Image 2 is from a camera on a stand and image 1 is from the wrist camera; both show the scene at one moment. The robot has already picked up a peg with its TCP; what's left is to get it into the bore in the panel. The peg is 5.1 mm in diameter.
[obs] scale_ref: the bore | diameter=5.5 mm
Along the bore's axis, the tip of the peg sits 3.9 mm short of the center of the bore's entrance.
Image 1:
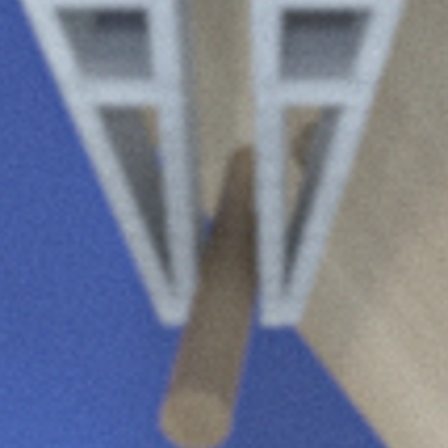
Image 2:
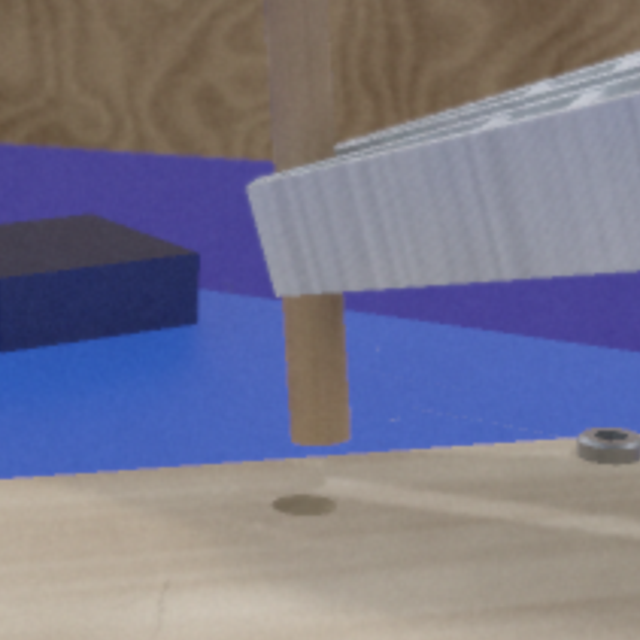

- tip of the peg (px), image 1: (254, 170)
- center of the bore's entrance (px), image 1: (323, 149)
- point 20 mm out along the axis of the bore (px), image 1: (312, 228)
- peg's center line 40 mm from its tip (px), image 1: (198, 407)
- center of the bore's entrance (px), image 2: (304, 505)
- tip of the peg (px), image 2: (320, 438)
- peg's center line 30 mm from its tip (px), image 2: (299, 75)
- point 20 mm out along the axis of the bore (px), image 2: (311, 267)
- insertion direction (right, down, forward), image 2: [-0.05, 0.93, 0.37]
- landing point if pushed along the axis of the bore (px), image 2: (319, 483)
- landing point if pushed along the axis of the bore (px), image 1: (257, 156)
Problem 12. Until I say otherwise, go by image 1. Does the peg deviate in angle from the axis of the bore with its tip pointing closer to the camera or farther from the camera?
closer
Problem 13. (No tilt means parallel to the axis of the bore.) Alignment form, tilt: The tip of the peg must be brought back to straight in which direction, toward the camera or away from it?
The tip must be brought back 6° away from the camera.
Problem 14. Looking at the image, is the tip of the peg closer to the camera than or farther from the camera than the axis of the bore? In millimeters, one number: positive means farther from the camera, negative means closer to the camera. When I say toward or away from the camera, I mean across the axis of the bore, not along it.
2
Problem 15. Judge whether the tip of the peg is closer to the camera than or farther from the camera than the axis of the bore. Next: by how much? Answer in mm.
farther, 2 mm
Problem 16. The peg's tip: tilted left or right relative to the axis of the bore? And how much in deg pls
0 deg
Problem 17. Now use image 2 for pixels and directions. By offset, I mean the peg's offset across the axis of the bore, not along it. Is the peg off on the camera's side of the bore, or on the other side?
the other side
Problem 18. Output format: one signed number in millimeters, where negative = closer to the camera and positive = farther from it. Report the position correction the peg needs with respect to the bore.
-6
